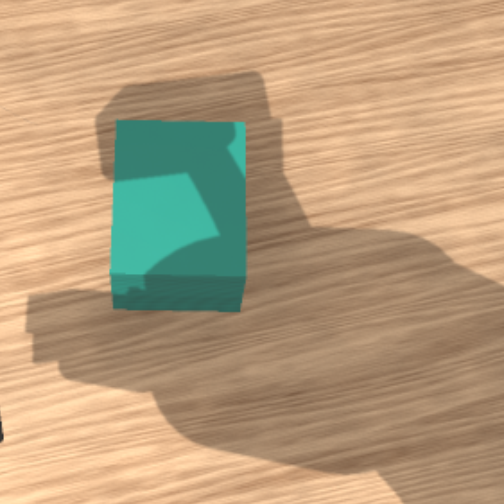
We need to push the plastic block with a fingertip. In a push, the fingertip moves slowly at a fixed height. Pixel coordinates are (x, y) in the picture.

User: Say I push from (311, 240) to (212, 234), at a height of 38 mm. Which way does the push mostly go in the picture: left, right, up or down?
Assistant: left

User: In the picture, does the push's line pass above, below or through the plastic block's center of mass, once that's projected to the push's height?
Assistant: Below it

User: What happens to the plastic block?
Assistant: It slides, and turns clockwise by about 15° (seen from above).
